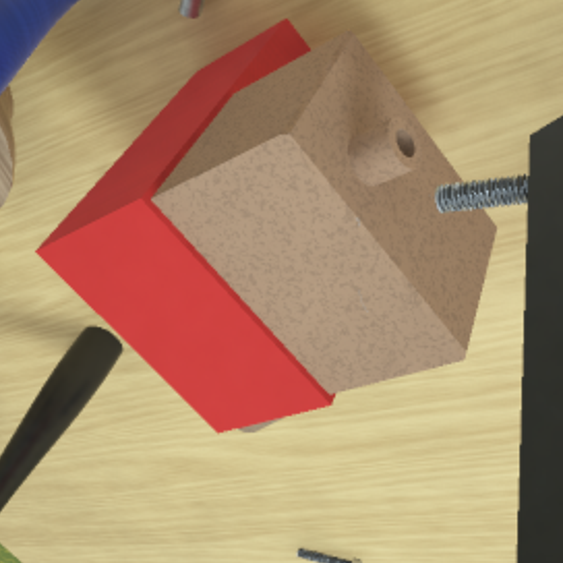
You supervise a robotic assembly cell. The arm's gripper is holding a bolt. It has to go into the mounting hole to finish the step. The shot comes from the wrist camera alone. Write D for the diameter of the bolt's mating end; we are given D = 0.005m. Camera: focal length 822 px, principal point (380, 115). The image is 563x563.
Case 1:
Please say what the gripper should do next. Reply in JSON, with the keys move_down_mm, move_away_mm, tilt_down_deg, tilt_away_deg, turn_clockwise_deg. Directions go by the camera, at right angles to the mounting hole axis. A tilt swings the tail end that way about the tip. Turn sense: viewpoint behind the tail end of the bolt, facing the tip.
{"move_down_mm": -12.2, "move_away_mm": 27.8, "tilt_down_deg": -14, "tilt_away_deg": -7, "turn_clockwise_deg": 0}
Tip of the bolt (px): (440, 198)
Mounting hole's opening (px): (405, 143)
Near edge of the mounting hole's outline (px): (398, 145)
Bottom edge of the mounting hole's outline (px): (411, 157)
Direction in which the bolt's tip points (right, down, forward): [-0.90, 0.15, 0.42]
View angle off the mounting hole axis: 60°
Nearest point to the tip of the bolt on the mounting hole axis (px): (478, 111)
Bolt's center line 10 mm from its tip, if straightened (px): (489, 179)
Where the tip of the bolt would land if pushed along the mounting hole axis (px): (357, 230)
